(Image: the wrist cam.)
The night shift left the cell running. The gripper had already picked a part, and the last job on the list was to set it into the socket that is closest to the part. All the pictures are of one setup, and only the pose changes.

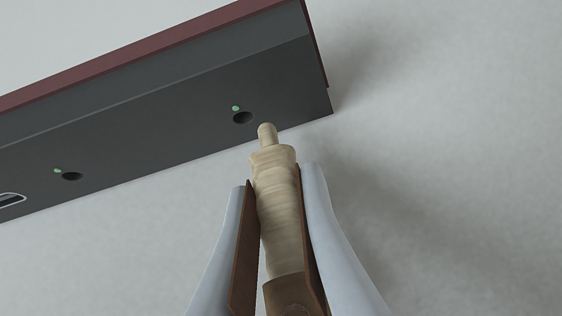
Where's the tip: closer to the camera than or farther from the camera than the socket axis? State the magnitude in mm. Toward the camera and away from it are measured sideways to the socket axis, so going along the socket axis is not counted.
Closer, 2.6 mm

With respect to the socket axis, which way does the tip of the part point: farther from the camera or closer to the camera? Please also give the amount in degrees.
Farther, 2 degrees

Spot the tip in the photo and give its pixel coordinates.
(266, 126)

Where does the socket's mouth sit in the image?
(243, 118)

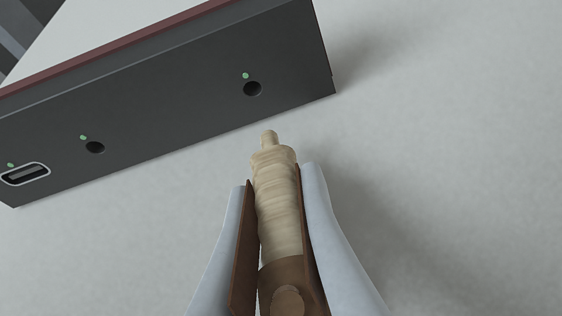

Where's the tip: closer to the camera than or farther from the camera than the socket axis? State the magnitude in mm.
Farther, 1.5 mm

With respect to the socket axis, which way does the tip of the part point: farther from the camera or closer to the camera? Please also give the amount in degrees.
0 degrees

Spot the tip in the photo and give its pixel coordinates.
(268, 134)

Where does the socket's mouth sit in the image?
(252, 89)

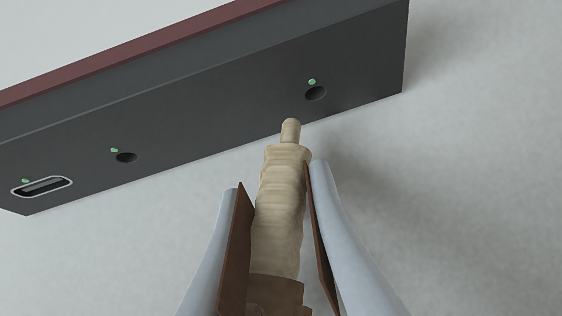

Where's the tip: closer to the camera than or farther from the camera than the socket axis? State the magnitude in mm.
Farther, 0.6 mm

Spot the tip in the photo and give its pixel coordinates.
(292, 122)

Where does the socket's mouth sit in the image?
(315, 93)

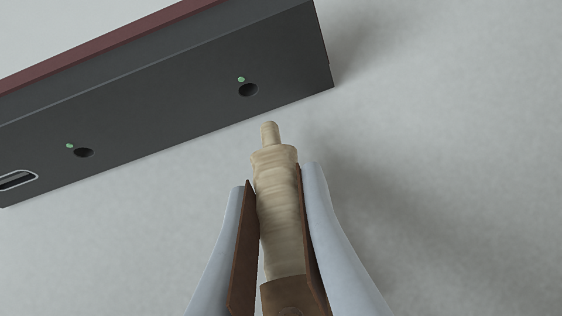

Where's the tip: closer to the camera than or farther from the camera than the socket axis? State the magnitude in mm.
Closer, 2.8 mm

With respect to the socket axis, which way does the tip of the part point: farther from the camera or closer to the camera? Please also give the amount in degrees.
Closer, 1 degree

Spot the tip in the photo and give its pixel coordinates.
(268, 125)

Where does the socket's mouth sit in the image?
(248, 90)
